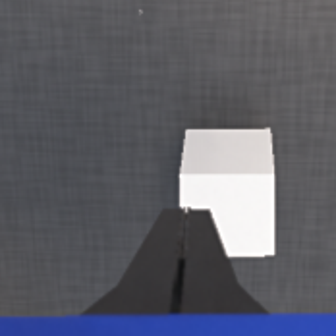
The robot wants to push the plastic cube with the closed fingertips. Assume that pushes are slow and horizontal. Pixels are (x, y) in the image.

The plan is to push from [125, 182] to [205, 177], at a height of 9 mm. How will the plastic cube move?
It slides along with almost no turn.
